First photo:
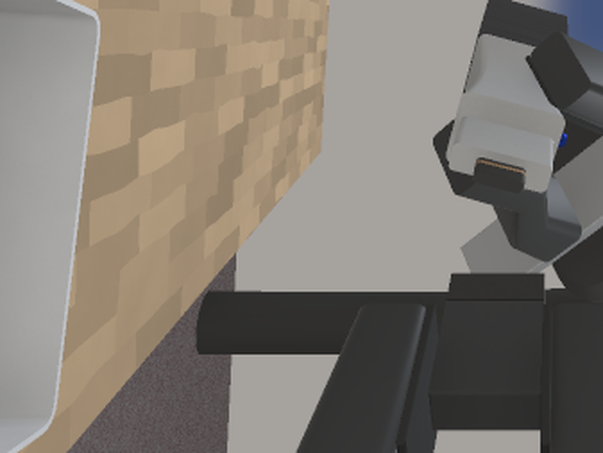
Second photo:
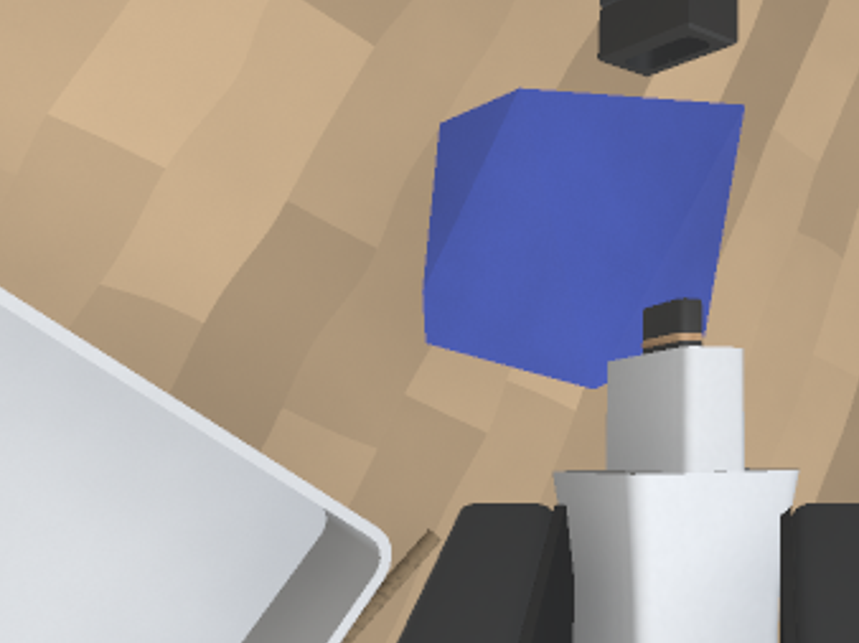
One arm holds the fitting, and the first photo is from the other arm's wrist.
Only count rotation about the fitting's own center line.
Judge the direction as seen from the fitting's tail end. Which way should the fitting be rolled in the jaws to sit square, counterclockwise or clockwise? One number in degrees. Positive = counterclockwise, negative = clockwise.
31
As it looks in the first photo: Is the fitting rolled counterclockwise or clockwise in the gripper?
Counterclockwise
